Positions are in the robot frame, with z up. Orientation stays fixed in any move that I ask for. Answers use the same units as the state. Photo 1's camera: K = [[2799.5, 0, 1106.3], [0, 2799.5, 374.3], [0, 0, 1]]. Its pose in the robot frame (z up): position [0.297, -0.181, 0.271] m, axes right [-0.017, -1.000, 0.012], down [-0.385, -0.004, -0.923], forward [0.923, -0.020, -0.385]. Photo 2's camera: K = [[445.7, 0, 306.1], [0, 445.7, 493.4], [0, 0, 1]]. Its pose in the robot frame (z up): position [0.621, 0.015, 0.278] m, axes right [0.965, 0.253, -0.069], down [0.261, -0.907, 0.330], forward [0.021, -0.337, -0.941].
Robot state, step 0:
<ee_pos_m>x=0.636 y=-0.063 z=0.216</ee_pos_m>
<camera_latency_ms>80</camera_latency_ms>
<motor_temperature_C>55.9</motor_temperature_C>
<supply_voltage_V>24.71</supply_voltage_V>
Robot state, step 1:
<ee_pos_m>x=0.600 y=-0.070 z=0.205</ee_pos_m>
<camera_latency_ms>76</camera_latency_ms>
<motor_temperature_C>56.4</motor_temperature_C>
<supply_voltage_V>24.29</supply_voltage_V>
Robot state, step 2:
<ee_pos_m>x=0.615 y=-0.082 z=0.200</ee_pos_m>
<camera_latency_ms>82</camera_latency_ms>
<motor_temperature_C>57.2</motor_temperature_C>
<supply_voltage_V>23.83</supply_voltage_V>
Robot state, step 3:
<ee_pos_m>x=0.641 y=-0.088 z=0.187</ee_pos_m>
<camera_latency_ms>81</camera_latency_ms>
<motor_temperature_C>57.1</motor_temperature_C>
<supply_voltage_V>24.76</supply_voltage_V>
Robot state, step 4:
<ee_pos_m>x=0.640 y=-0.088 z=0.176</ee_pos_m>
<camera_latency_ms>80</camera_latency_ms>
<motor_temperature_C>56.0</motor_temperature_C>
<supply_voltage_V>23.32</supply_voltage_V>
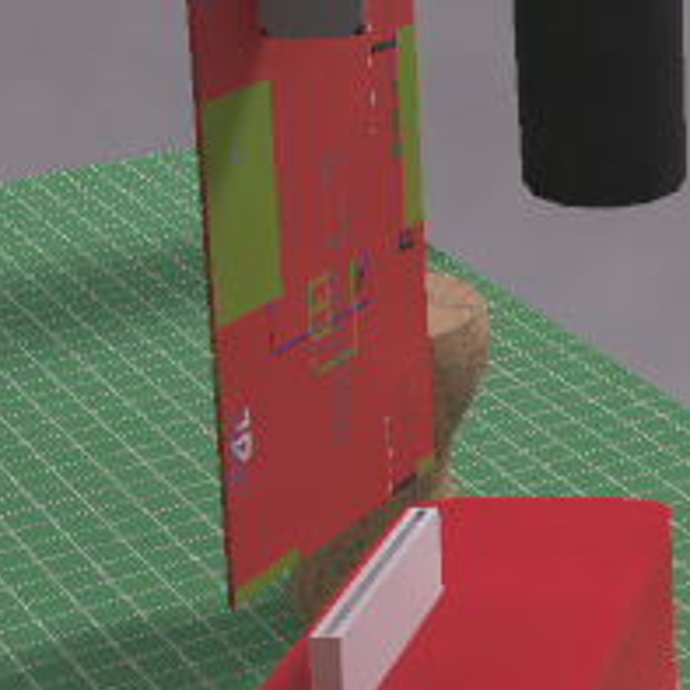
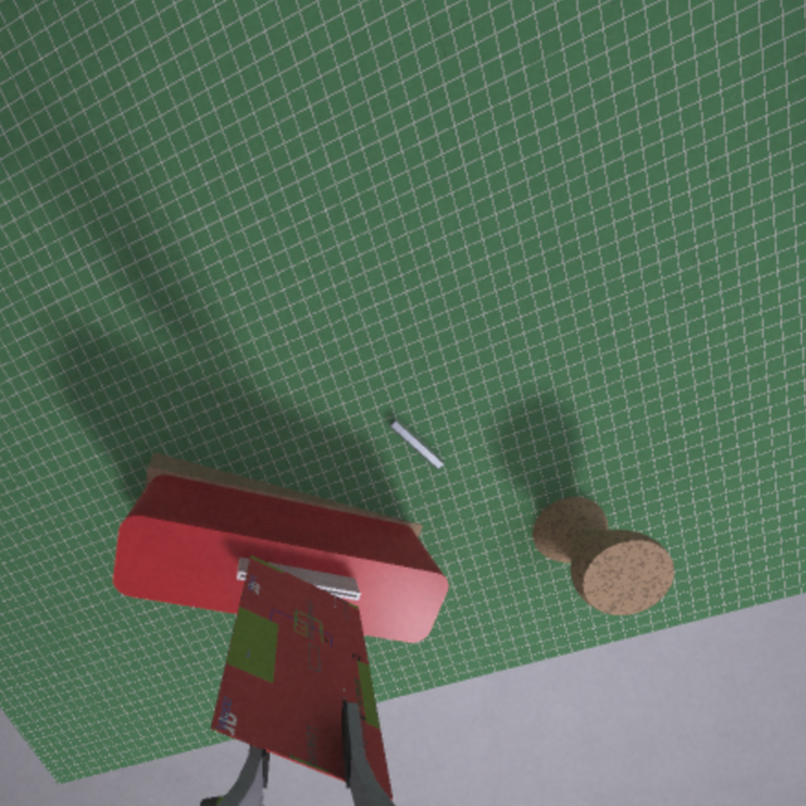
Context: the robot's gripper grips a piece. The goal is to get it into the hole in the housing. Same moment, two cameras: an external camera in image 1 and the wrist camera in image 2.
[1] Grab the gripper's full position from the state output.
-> x=0.640 y=-0.088 z=0.176
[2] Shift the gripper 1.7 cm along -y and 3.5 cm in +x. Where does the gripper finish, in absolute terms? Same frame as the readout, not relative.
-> x=0.675 y=-0.105 z=0.176
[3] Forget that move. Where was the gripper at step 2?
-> x=0.615 y=-0.082 z=0.200
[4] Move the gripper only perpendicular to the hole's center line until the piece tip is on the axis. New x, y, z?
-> x=0.639 y=-0.093 z=0.176
